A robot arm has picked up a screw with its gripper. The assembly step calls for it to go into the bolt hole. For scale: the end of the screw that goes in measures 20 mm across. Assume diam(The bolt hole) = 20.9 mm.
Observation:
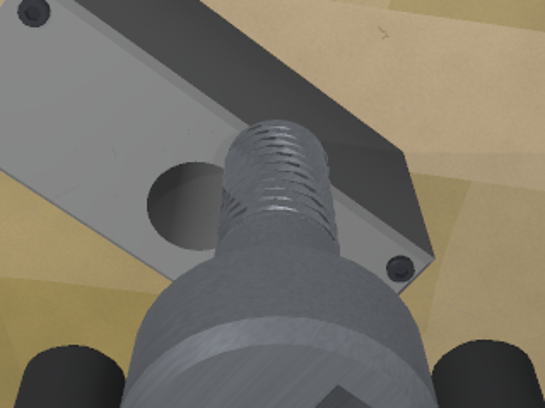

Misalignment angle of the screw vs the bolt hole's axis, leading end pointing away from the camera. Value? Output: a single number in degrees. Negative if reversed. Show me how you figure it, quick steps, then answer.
If it were straight, the screw would be seen about 28° from end-on
It's seen about 27° from end-on
Its tail end leans 28 - 27 = 1° toward the camera, so its leading end points away from the camera
Answer: 1

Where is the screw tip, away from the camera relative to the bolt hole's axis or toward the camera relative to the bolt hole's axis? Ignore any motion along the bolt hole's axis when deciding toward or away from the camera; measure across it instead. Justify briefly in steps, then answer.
Leading end at (276, 164), bolt hole at (197, 207)
Gap along the axis ≈ 7.3 mm
Pushed straight in, it lands at (276, 146)
Its miss has a component of 65.4 px toward the camera
Scale that way ≈ 4.39 px/mm
Offset = 65.4 / 4.39 = 14.9 mm
Answer: toward

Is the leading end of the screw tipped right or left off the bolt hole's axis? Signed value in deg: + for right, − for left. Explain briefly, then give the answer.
Leading end at (276, 164)
50 mm back along its center line: (278, 330)
If it were straight, that would be at (279, 336)
The difference has a component of 1.9 px left
At about 7.22 px/mm, that's 1.9 / 7.22 = 0.3 mm
Its tail end leans asin(0.3 / 50) = 0° that way
Answer: 0
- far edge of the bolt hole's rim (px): (195, 250)
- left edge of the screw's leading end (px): (229, 161)
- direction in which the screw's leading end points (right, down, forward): [0.00, -0.35, 0.94]
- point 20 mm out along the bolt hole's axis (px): (189, 264)
